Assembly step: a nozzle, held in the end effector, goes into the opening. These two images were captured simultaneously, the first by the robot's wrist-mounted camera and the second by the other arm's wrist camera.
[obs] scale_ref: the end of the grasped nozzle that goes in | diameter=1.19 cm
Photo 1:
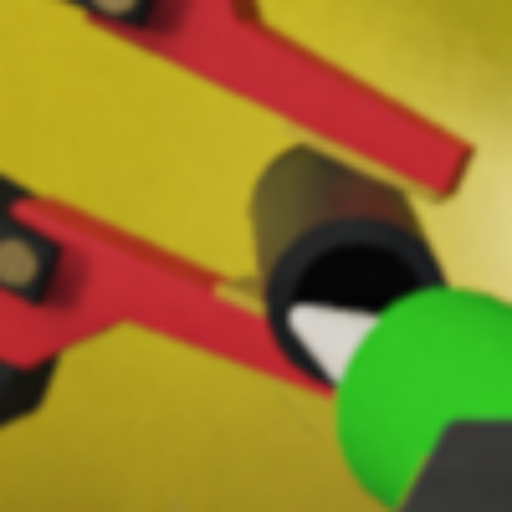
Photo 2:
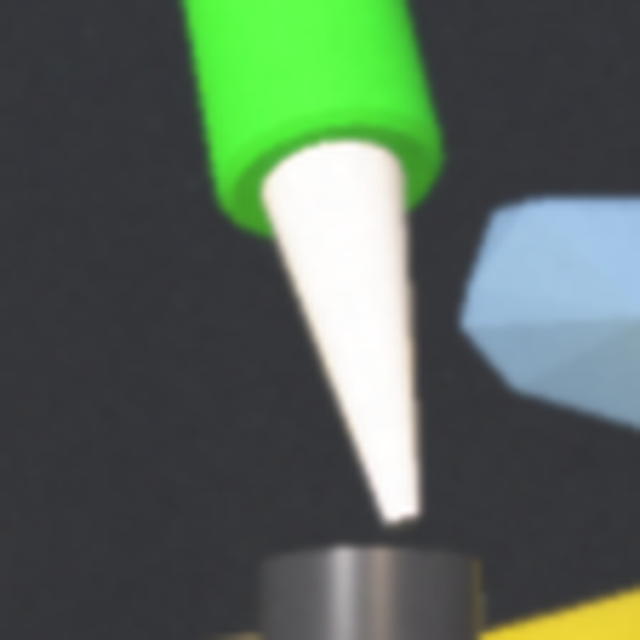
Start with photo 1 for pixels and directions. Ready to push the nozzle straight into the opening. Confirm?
Not yet. Swing the nozzle's back end 17° to the left, pivoting on its tip. Move the nozzle 5.3 mm to the right and 0.8 mm away from the viewer. Then slide it straight in.
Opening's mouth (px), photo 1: [359, 306]
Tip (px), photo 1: [303, 319]
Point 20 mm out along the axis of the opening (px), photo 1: [380, 372]
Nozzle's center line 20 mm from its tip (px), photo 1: [389, 369]
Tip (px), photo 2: [403, 521]
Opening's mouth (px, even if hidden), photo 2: [370, 565]
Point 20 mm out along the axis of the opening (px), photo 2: [369, 321]
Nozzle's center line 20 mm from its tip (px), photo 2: [356, 300]
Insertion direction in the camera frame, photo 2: [-0.01, 0.95, -0.33]
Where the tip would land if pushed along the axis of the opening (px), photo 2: [403, 556]
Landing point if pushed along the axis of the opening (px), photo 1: [301, 310]
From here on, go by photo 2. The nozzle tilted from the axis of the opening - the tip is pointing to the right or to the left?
Right
